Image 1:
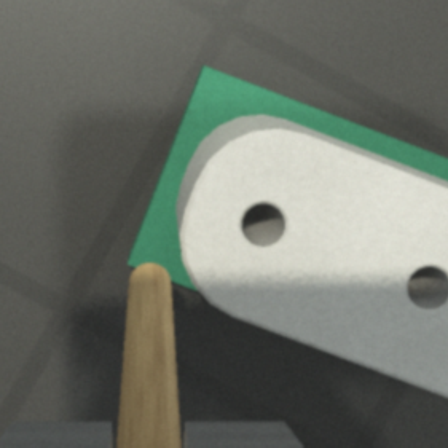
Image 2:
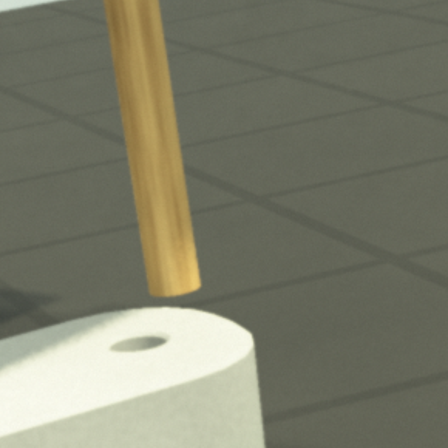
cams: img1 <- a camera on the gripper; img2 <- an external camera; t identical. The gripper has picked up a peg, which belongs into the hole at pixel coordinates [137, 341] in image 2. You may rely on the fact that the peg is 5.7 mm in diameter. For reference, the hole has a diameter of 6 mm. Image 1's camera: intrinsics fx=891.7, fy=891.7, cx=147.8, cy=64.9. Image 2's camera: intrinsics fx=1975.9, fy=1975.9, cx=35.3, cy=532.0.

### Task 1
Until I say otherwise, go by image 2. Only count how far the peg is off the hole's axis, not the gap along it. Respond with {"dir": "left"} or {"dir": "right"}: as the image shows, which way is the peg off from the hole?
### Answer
{"dir": "right"}
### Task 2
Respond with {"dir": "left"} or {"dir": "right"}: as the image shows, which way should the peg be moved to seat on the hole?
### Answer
{"dir": "left"}
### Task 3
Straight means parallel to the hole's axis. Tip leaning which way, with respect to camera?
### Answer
Toward the camera.
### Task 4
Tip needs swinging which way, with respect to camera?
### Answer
Away from the camera.
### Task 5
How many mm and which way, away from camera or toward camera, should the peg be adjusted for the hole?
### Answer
17 mm toward the camera.
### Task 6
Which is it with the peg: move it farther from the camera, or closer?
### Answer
Move it closer to the camera, 17 mm.
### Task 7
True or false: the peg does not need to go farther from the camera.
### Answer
True
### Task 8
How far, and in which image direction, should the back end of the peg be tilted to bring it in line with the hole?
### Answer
1.8° to the right
